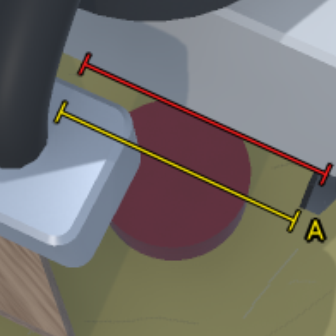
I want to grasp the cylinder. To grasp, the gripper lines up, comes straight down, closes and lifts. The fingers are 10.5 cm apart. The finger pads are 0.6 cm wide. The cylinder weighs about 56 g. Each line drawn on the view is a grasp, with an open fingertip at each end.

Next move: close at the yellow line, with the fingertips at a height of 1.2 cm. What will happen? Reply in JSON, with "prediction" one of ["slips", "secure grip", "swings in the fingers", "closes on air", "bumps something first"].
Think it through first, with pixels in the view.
Open fingertips: (60, 112) and (294, 220)
Way in: clear.
The fingers overlap it by 0.9 cm from their tips.
Width at the pads: 5.9 cm
Once gripped, the pads press on it about 5° from head-on.
Weight: about 56 g
Center of mass: (173, 180), 0.6 cm horizontally from the middle of where it's gripped
The pads can hold that.
Answer: {"prediction": "secure grip"}
